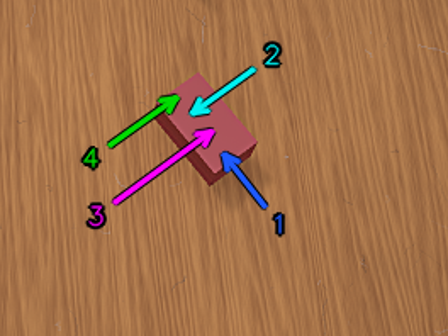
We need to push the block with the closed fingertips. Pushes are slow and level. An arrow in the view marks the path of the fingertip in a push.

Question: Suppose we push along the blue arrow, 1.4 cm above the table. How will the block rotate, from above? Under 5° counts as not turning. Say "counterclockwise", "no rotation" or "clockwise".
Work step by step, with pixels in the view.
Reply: The push goes from (264, 206) to (224, 154).
In the view, it goes mostly up.
The center of mass is at (204, 129).
The push's line passes through the center of mass.
Pushing up, through the center of mass, slides it with almost no turn.
Answer: no rotation
